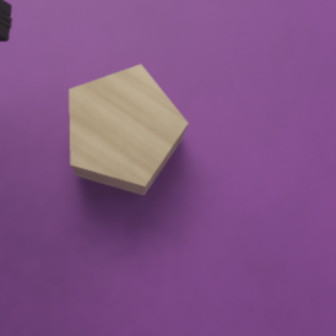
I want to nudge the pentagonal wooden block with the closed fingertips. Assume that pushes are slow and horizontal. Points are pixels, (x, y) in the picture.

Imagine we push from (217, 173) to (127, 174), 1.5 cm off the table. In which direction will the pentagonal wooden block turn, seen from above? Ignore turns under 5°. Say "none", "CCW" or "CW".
CW
